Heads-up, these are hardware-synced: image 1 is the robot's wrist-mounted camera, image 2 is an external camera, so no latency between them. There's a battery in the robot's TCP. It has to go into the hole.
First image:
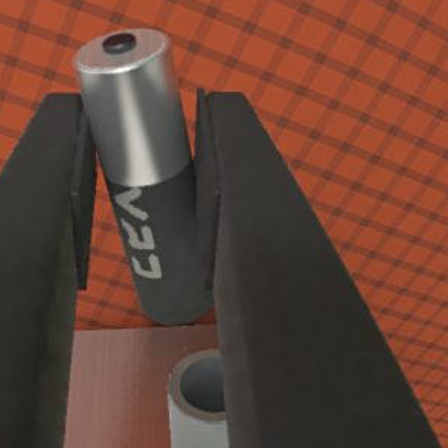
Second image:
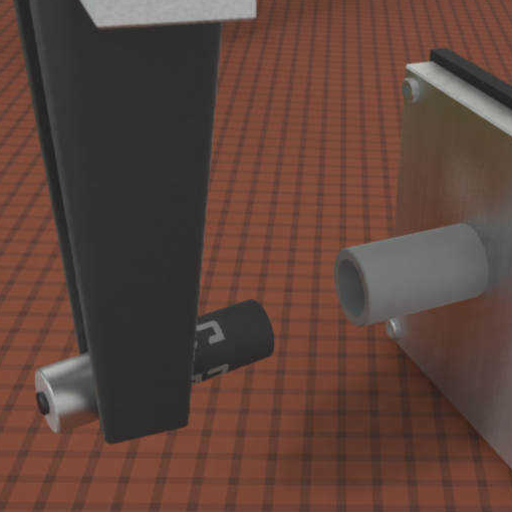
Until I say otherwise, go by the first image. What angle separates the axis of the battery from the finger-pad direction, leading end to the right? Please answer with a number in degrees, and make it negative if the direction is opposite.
11
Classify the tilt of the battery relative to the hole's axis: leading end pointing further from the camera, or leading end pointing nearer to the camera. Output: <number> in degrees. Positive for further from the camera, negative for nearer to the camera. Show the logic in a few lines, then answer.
If it were straight, the battery would be seen about 44° from end-on
It's seen about 45° from end-on
Its back end leans 45 - 44 = 1° further from the camera, so its leading end points nearer to the camera
Final answer: -1
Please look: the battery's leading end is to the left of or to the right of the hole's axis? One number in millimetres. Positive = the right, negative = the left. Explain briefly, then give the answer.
Leading end at [178, 297], hole at [214, 383]
Gap along the axis ≈ 27.1 mm
Pushed straight in, it lands at [182, 385]
Its miss has a component of 32.1 px to the left
Scale that way ≈ 4.7 px/mm
Offset = 32.1 / 4.7 = 6.8 mm
Final answer: -6.8
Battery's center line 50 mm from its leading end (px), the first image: [120, 47]
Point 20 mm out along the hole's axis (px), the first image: [215, 321]
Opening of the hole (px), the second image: [350, 288]
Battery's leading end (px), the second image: [260, 327]
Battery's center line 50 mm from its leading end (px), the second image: [45, 402]
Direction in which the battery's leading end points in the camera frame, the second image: [0.80, -0.24, 0.55]
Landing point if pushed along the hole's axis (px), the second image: [363, 302]
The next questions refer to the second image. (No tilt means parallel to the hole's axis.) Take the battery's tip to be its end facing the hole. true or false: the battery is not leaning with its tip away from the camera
false
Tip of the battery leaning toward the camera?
No
